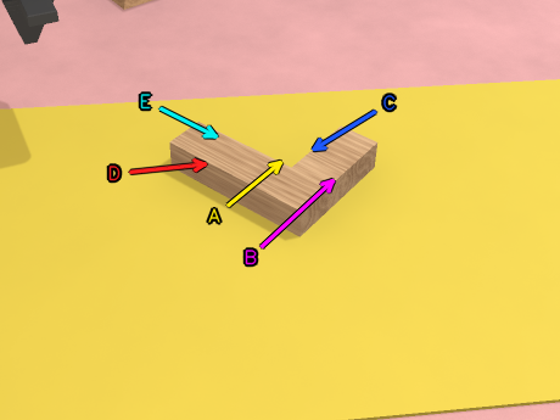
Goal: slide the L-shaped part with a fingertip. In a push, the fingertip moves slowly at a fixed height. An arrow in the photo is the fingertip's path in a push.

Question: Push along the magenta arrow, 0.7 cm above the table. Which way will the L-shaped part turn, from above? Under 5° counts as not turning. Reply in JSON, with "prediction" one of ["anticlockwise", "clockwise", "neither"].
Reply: {"prediction": "anticlockwise"}
